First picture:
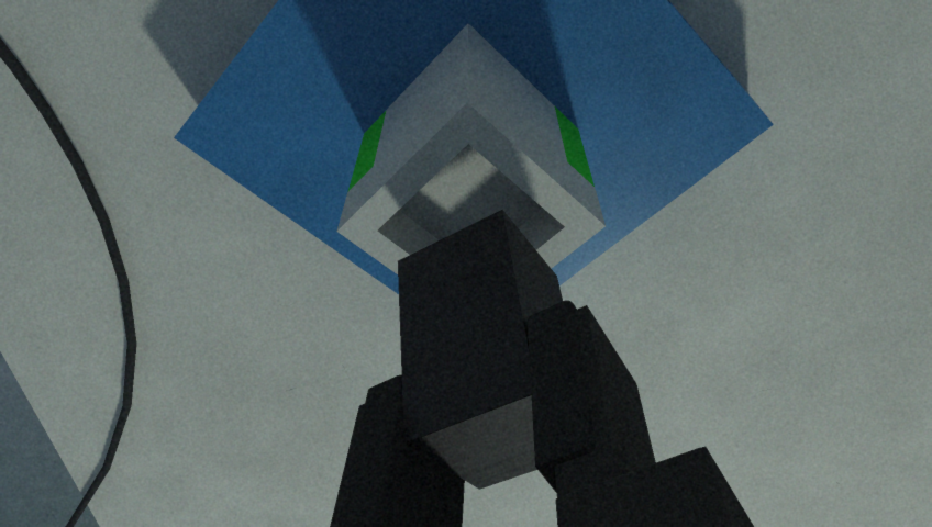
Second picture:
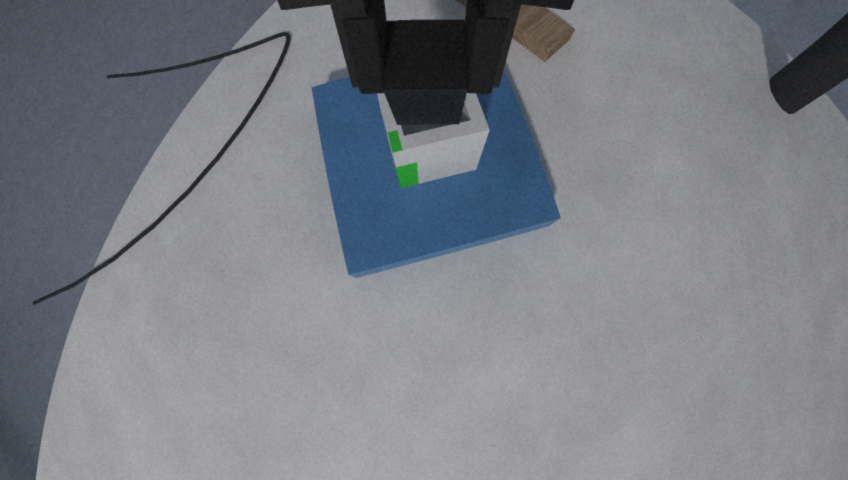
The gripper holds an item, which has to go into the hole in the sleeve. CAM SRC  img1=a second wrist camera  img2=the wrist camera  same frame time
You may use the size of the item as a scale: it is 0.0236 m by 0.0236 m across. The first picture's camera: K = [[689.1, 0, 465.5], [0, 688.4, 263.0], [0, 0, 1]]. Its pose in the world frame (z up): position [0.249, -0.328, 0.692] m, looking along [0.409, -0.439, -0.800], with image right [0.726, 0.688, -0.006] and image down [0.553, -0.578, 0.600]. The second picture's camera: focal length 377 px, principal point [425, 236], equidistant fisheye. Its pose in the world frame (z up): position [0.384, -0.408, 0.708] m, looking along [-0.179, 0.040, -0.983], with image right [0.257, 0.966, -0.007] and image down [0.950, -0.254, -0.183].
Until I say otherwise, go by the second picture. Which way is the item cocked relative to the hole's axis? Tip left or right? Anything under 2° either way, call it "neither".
neither

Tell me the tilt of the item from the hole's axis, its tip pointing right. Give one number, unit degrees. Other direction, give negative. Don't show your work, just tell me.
1

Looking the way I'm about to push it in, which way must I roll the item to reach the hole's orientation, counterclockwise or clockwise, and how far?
Counterclockwise, 15°.

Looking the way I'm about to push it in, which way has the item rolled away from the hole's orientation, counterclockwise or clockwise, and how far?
Clockwise, 15°.

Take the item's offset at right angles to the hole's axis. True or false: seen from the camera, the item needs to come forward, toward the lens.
False

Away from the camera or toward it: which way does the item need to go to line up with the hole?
away

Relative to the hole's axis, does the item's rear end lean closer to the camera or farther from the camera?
closer

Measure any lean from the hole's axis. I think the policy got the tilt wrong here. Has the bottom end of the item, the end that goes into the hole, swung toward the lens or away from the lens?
away
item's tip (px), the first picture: [479, 268]
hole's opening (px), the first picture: [470, 228]
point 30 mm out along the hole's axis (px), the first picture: [470, 325]
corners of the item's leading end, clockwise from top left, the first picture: [397, 260], [502, 208], [556, 275], [460, 318]
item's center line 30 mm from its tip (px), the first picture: [497, 397]
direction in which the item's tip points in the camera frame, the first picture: [-0.09, -0.74, 0.66]
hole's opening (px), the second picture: [428, 99]
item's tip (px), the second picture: [427, 95]
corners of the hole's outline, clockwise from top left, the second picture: [388, 80], [451, 66], [471, 120], [403, 135]
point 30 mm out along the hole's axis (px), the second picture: [428, 55]
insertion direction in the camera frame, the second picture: [0.01, 0.18, 0.98]
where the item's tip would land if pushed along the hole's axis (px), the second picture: [428, 107]
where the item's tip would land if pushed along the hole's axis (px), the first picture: [479, 242]
